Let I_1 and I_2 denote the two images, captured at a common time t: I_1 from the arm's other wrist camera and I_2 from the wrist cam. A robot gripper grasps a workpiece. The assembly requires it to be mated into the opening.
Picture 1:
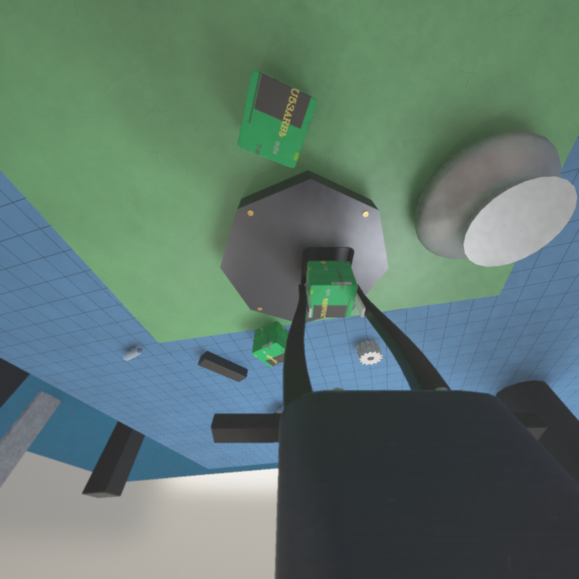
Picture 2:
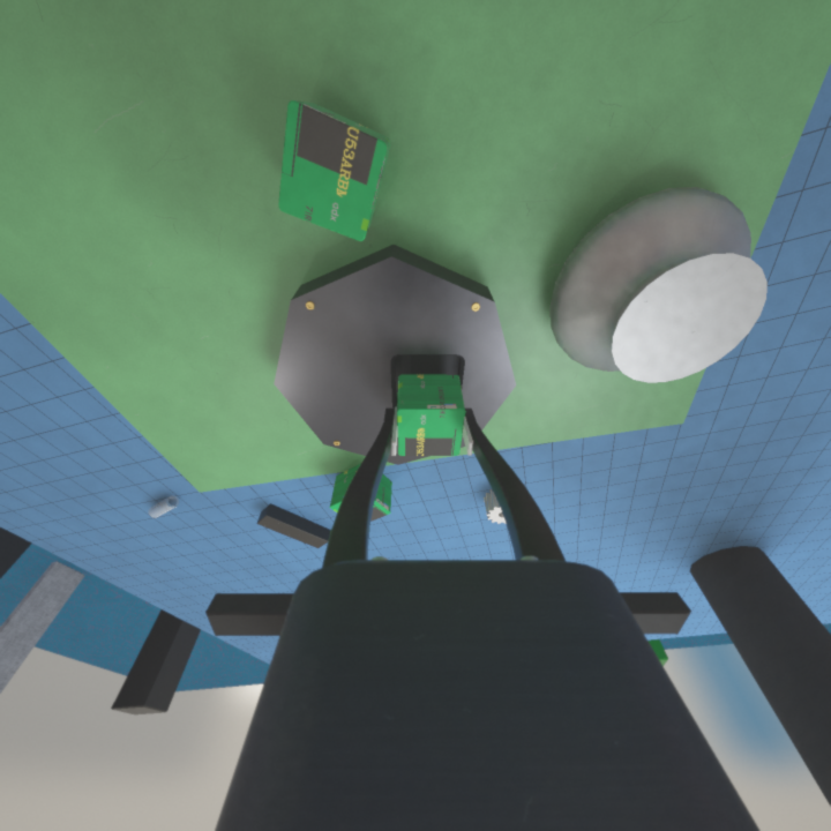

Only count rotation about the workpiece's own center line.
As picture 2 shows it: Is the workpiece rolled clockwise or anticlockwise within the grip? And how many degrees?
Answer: 0.0 degrees
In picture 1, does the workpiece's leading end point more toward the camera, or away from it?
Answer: Away
